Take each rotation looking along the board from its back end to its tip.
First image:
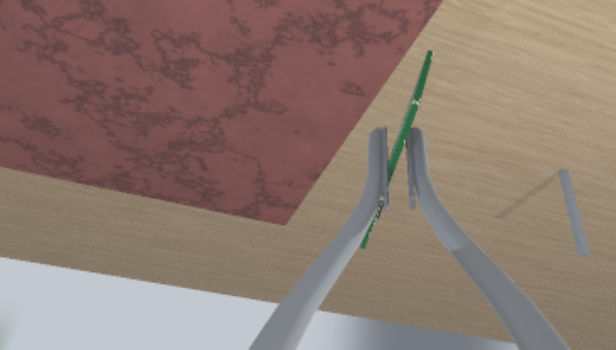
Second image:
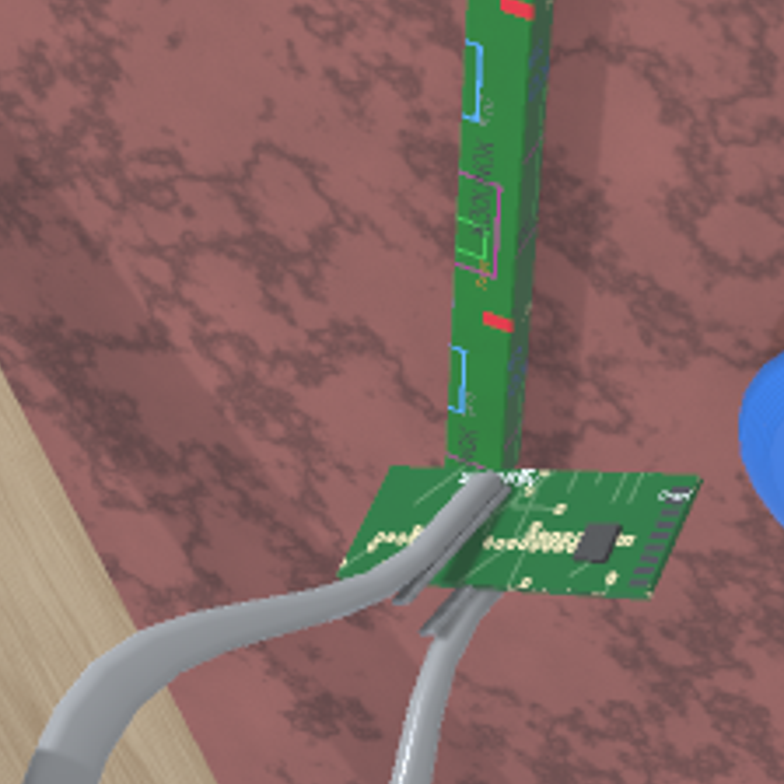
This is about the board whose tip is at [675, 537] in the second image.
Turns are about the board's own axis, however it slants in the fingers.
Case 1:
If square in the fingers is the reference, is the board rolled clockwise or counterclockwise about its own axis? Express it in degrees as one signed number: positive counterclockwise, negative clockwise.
-15
